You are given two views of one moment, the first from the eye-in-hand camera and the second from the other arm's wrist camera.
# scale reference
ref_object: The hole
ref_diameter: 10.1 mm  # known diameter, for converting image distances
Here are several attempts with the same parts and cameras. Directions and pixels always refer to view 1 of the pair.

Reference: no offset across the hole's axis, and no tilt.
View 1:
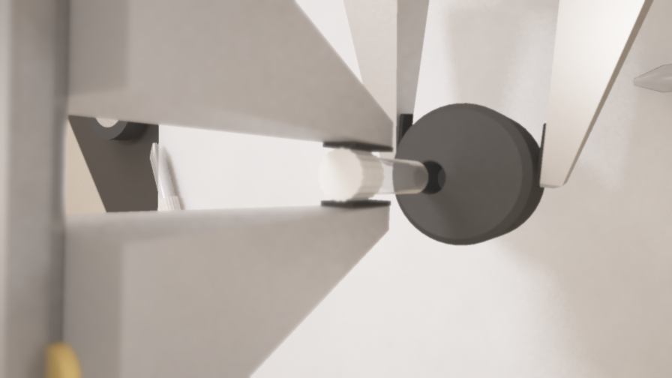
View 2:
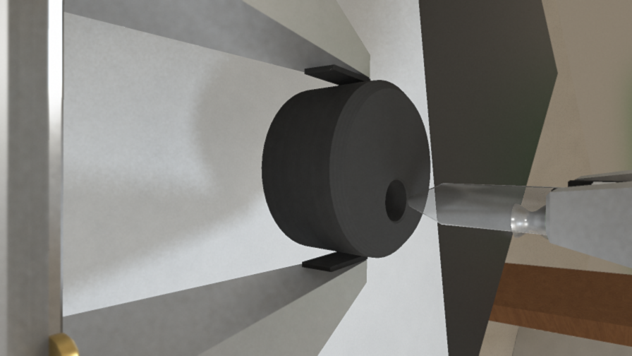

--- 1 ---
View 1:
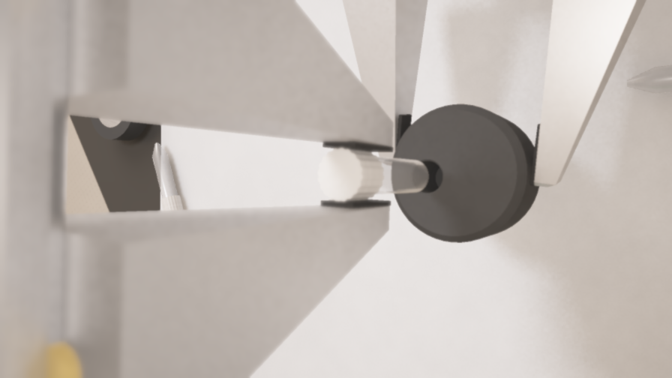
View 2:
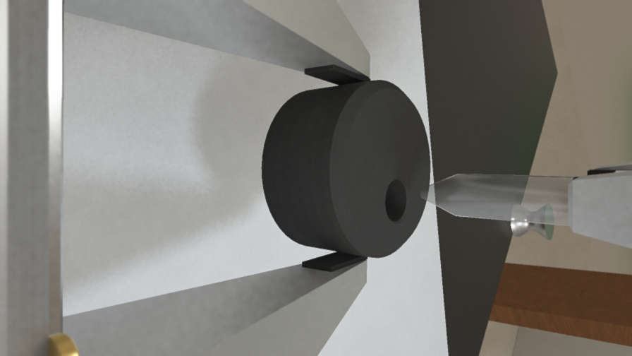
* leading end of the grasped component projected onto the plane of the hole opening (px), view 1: (433, 176)

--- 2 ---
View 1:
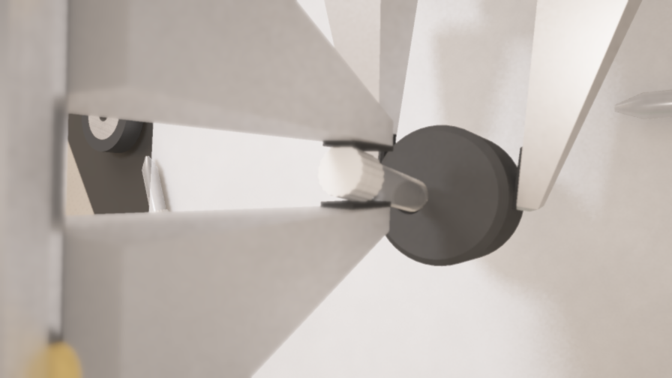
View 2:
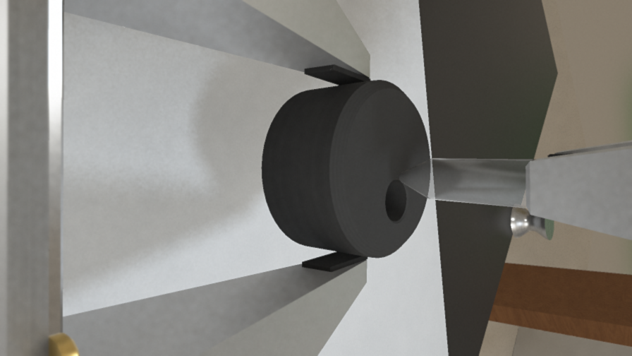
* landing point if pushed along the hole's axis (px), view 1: (425, 199)

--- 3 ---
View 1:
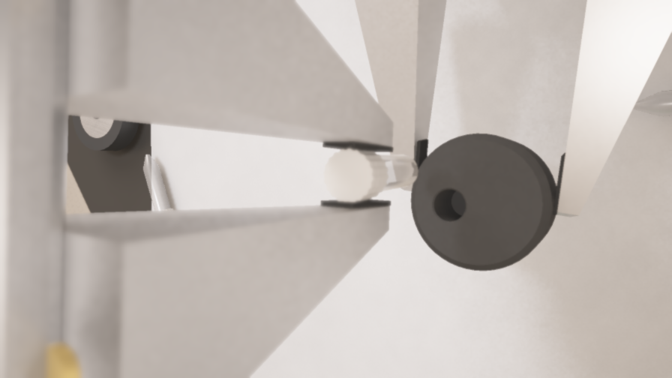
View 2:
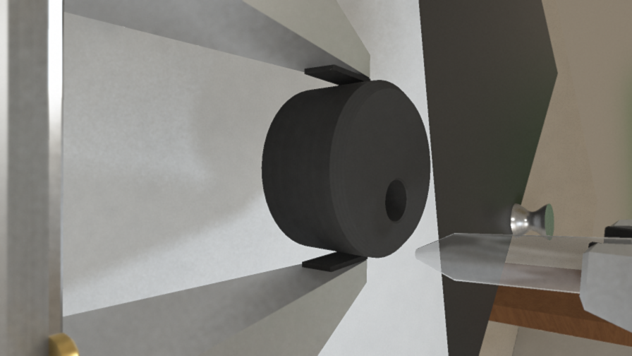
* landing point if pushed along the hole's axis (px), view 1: (422, 170)

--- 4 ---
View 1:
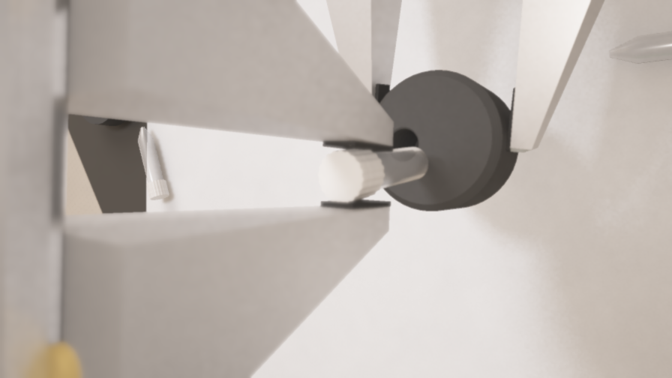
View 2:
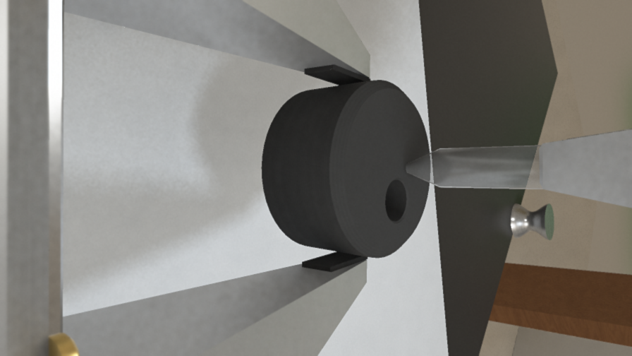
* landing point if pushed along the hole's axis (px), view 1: (424, 161)

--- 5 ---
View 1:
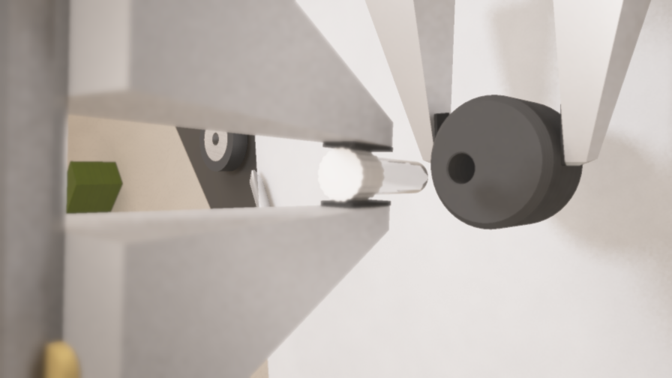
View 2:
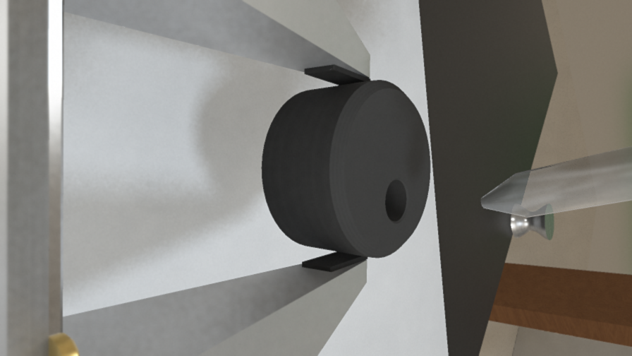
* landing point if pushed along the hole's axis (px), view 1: (461, 177)
